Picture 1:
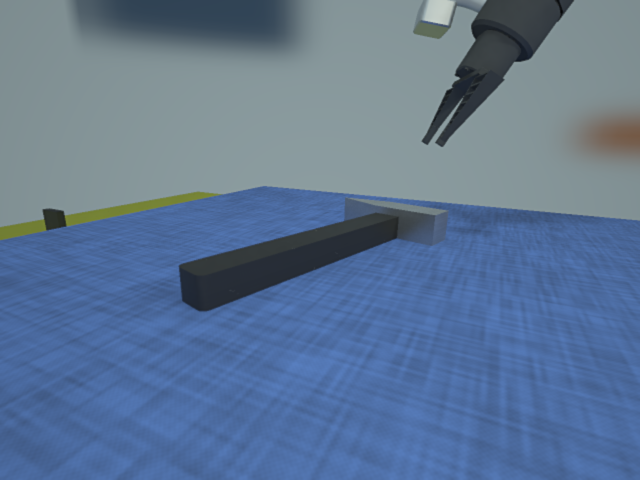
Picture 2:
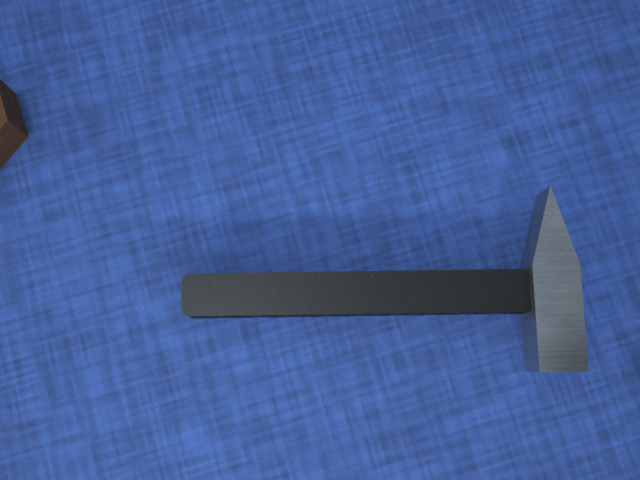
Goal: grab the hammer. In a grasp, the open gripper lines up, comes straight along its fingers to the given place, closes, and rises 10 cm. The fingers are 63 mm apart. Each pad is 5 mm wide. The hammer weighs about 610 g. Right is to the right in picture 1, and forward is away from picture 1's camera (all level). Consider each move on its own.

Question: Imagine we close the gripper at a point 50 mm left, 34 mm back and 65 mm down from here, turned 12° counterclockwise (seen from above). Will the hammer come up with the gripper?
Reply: No.

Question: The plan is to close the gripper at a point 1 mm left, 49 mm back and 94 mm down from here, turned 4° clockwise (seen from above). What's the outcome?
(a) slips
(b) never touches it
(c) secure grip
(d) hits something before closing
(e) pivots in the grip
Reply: d
